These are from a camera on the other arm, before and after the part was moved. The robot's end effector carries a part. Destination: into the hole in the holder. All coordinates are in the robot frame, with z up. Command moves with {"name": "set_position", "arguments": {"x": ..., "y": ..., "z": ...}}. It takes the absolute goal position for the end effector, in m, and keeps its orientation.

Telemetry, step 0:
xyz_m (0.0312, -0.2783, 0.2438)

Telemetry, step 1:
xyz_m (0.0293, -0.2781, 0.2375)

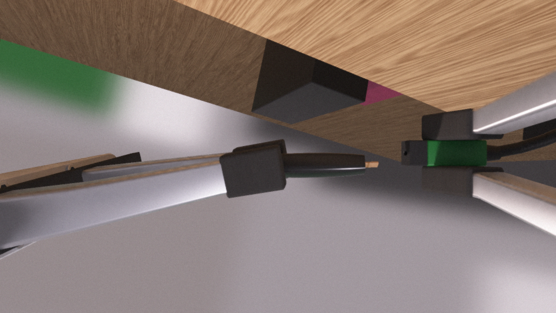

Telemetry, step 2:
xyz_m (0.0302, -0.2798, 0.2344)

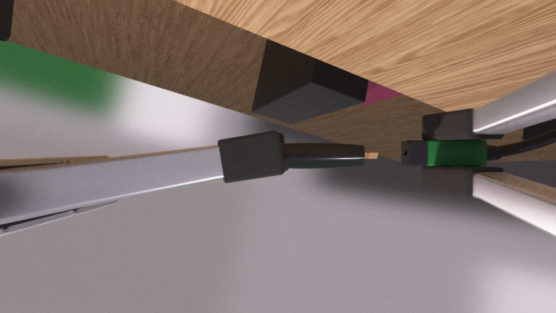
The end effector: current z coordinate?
0.2344 m

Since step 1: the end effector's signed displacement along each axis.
(0.0009, -0.0017, -0.0031)

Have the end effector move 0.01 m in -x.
{"name": "set_position", "arguments": {"x": 0.0202, "y": -0.2798, "z": 0.2344}}
